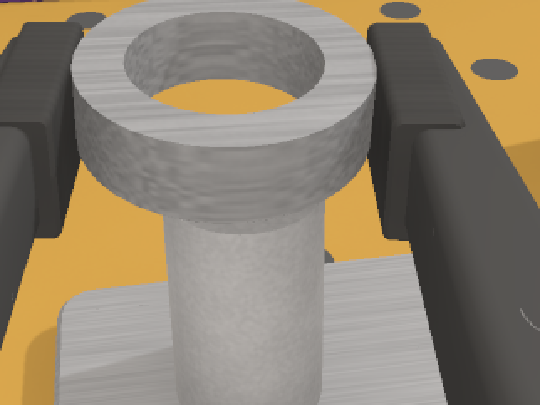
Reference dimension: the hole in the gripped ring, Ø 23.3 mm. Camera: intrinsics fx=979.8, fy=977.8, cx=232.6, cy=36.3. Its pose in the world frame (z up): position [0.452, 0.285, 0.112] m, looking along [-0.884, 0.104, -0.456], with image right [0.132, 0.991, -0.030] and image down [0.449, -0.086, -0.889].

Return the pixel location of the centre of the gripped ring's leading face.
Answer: (223, 129)
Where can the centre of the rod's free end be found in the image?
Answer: (242, 182)
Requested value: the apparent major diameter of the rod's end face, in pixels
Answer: 164
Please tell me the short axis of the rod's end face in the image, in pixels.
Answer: 97
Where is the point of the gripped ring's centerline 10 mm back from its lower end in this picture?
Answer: (224, 58)
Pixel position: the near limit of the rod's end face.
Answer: (245, 234)
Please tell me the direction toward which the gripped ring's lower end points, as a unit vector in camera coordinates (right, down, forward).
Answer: [-0.01, 0.87, 0.49]
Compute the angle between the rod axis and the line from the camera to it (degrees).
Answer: 54
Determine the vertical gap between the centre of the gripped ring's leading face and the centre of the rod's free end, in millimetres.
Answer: 8
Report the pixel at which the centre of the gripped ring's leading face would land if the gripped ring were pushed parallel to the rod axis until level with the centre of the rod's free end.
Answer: (225, 181)
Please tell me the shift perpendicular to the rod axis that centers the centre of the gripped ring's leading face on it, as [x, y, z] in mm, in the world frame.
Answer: [0.5, 2.1, 0.0]
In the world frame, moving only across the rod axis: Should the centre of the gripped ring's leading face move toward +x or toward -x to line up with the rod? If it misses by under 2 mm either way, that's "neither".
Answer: neither
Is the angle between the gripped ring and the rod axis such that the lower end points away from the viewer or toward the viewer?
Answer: Away
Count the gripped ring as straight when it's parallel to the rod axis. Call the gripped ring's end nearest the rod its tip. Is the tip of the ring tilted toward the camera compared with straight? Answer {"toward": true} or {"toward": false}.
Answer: {"toward": false}
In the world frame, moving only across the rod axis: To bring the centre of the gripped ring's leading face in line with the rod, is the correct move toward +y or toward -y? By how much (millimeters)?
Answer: 2 mm +y
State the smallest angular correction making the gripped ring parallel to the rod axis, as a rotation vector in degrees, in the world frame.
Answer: [2, -2, 0]
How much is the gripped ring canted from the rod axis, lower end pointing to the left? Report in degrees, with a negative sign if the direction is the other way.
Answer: 2
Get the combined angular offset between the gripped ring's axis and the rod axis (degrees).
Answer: 3
